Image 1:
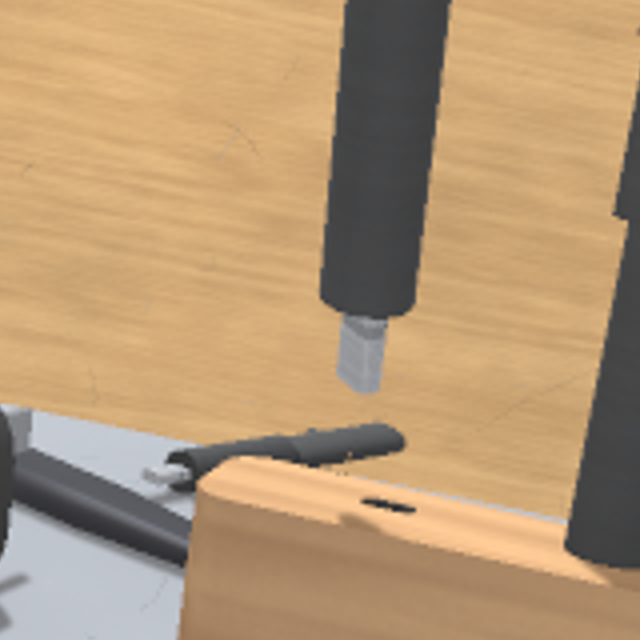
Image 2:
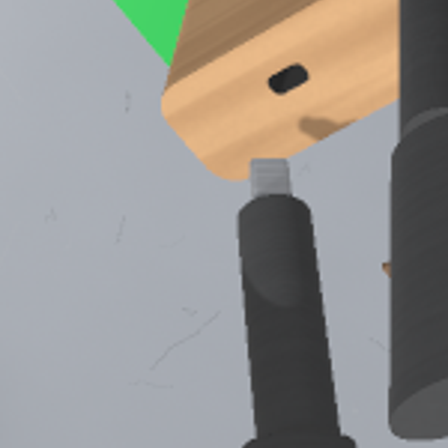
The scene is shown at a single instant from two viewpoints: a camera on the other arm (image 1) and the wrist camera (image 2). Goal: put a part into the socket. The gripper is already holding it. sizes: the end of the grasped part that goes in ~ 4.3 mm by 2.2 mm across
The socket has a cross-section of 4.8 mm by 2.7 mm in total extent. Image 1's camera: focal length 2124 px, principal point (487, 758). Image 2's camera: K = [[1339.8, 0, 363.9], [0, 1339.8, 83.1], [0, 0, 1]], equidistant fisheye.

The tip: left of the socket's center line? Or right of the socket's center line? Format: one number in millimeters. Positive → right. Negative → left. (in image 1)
-4
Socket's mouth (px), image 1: (388, 505)
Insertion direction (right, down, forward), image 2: [0.02, -0.54, 0.84]
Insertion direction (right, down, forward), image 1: [-0.18, 0.91, 0.37]
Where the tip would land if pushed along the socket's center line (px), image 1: (338, 503)
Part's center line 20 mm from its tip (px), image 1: (381, 155)
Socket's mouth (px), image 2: (288, 79)
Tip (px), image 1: (357, 382)
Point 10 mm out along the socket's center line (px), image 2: (282, 128)
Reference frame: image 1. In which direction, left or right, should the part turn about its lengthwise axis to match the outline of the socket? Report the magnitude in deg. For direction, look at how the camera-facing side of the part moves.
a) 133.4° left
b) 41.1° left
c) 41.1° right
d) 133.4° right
c
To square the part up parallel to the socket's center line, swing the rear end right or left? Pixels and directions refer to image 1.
Right
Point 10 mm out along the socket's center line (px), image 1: (406, 394)
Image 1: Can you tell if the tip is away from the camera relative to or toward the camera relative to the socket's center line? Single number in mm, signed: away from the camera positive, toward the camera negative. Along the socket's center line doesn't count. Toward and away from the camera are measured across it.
-2
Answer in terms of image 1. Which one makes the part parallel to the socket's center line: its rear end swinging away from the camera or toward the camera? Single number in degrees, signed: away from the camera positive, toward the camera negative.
14.6
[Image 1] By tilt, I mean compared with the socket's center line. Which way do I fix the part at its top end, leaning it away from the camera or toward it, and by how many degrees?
Away from the camera, 14.6°
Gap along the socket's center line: 11 mm
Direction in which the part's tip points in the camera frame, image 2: [-0.13, -0.70, 0.71]
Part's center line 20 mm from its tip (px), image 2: (284, 310)
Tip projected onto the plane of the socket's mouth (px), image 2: (275, 111)
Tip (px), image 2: (268, 164)
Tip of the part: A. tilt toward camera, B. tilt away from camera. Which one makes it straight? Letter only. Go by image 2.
B
